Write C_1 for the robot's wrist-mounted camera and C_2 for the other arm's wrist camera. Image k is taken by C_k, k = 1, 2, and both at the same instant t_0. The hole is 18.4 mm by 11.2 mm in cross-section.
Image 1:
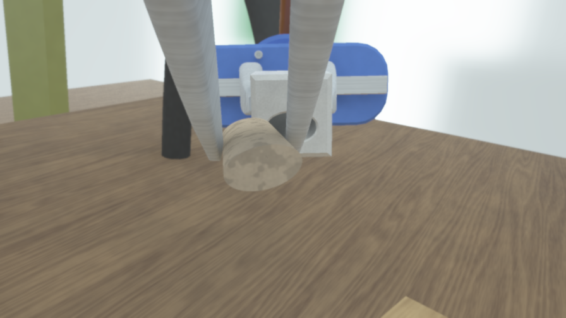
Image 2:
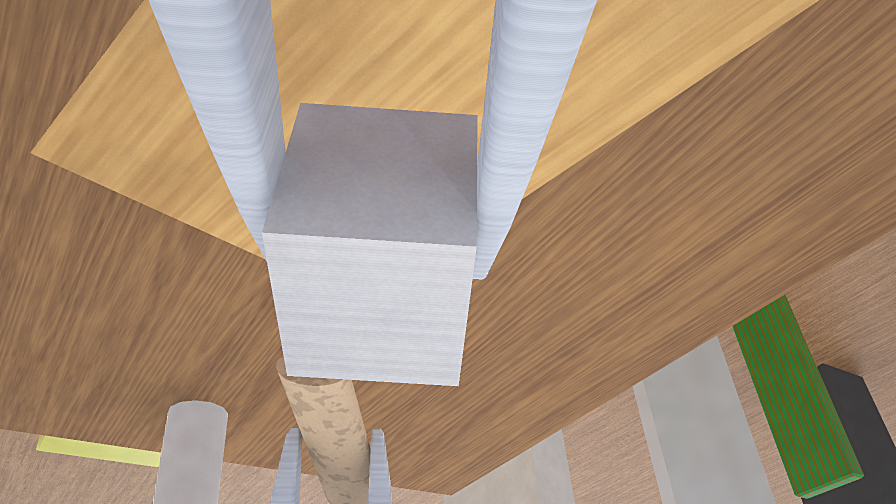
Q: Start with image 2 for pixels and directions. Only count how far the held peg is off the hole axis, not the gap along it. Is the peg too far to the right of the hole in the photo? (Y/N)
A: N
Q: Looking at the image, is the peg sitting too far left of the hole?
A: Yes
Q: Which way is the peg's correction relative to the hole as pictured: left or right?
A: Right
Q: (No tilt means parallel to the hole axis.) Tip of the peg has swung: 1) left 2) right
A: 1
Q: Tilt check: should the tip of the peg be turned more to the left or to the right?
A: right
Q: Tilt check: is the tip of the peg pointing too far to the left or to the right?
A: left
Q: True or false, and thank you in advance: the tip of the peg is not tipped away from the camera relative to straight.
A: False
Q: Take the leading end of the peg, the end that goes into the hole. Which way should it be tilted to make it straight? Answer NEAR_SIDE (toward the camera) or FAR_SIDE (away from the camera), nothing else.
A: NEAR_SIDE
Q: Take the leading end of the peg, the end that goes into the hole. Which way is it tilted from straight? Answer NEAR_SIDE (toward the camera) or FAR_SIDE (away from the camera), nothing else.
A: FAR_SIDE
